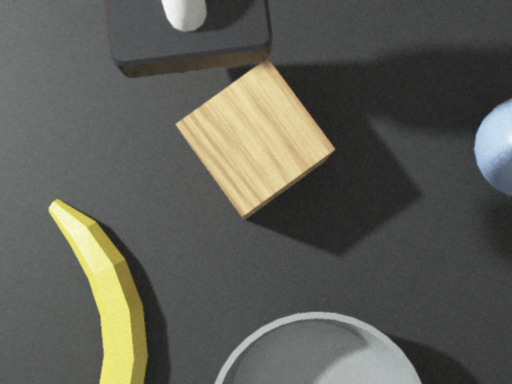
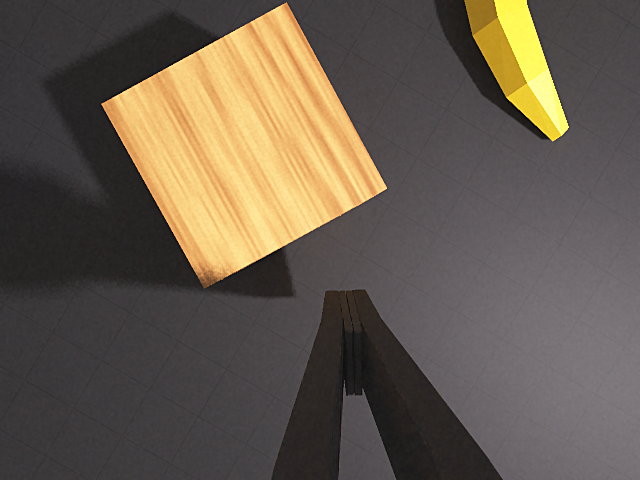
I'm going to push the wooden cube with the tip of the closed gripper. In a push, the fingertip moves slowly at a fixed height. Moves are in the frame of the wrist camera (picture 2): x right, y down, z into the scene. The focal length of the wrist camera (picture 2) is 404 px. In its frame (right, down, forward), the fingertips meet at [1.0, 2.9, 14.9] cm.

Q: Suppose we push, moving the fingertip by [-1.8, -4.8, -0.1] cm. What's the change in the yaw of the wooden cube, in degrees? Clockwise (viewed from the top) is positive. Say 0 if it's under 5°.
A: -12
